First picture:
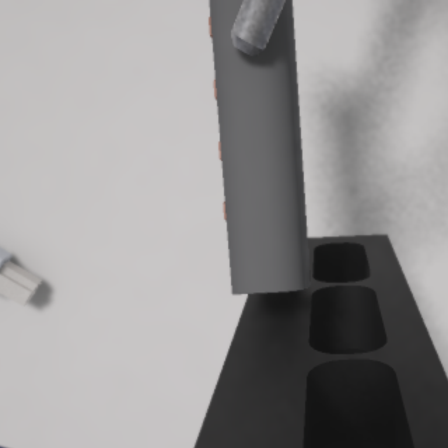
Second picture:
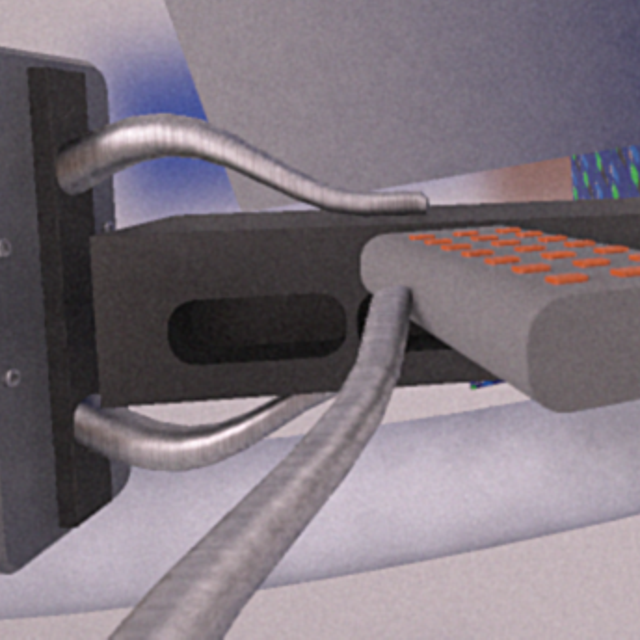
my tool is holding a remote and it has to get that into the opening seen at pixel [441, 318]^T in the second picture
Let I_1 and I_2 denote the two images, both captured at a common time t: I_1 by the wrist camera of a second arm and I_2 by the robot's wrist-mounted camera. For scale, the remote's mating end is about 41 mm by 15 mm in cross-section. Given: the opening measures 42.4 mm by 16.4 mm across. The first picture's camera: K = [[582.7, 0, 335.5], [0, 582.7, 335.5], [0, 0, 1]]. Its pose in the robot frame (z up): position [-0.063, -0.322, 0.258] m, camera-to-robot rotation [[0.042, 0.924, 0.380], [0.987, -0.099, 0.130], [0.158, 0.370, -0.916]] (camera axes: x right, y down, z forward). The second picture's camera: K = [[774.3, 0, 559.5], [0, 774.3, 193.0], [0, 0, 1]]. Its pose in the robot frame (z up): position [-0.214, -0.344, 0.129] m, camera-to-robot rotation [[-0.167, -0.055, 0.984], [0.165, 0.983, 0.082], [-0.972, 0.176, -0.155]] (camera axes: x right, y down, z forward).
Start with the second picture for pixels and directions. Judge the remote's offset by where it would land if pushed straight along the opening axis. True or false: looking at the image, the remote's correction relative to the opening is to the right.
False
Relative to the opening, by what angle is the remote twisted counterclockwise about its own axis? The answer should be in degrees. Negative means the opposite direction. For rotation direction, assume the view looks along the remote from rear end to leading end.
0
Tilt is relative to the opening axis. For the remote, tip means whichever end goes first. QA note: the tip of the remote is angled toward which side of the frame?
Left
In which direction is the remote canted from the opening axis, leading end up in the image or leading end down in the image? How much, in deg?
1° down
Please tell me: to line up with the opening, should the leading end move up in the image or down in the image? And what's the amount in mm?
15.8 mm down
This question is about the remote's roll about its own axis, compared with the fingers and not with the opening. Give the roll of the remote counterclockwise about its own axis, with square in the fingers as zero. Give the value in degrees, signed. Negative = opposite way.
0
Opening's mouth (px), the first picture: [345, 314]
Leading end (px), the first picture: [275, 290]
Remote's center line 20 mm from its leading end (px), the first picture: [269, 201]
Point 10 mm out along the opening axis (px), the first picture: [344, 273]
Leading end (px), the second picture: [444, 260]
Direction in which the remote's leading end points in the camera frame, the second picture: [-0.44, -0.03, 0.90]
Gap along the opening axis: 6.3 mm
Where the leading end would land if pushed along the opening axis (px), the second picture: [444, 256]
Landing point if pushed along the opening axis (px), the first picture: [277, 315]
